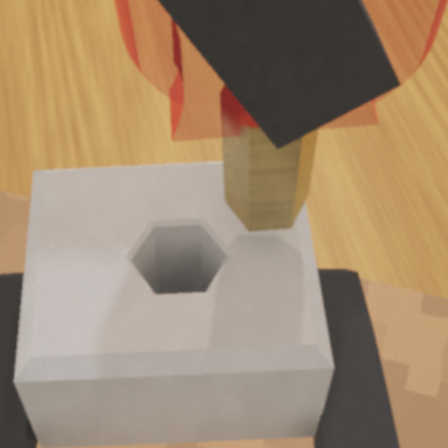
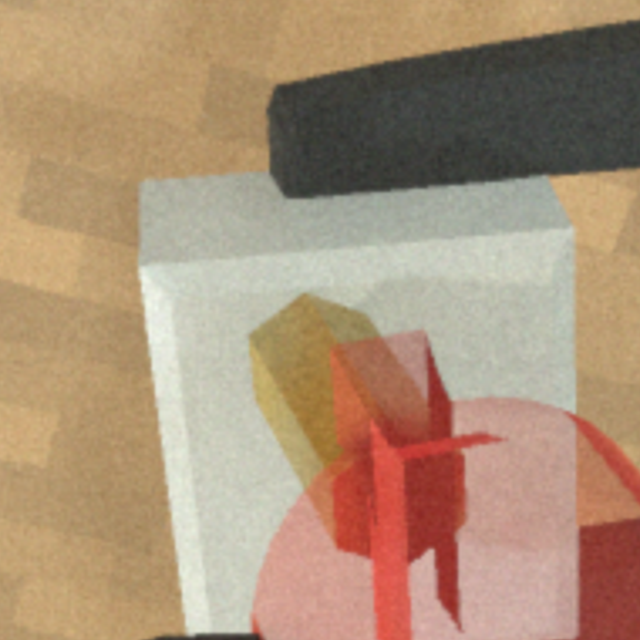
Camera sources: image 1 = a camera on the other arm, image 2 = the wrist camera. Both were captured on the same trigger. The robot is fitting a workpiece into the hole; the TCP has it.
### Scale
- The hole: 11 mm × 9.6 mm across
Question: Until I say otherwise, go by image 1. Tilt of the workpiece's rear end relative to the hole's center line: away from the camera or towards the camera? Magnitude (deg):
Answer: towards, 11°

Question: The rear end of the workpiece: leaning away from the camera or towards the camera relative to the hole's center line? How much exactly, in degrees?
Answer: towards, 11°

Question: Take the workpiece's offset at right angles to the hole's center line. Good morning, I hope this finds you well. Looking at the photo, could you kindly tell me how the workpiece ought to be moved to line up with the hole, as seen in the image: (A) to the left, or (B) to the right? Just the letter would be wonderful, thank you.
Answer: A

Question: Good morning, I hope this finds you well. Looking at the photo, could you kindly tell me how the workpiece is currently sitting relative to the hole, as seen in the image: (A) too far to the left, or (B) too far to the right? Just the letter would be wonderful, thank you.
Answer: B

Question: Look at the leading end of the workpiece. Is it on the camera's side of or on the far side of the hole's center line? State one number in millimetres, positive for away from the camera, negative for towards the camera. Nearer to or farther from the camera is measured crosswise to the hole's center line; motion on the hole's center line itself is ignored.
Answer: +6.0

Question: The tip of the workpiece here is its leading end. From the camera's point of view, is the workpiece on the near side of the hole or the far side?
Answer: The far side.

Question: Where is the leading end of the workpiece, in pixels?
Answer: (266, 199)

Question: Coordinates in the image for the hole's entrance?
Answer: (178, 255)

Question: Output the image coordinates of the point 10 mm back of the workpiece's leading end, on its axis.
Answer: (268, 152)

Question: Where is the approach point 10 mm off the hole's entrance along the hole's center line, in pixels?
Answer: (176, 198)

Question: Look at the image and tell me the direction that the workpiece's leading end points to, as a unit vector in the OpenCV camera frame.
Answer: [0.09, 0.43, 0.90]

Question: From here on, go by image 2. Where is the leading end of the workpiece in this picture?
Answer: (308, 353)

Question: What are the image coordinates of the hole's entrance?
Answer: (387, 461)

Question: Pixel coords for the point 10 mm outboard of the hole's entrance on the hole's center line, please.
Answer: (402, 526)

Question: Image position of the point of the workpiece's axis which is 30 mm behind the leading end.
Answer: (448, 580)

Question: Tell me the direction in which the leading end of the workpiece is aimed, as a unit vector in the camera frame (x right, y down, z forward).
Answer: [-0.31, -0.53, 0.79]

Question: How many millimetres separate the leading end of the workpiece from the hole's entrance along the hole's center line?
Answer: 3.1 mm

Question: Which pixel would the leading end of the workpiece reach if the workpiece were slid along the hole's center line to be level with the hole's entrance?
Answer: (305, 335)

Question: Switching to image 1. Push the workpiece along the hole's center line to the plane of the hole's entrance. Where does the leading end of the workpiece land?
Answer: (264, 216)

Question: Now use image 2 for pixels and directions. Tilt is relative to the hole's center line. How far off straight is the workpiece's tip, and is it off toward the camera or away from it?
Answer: 4°, toward the camera

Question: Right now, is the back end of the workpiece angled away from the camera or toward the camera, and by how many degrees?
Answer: Away from the camera, 4 degrees
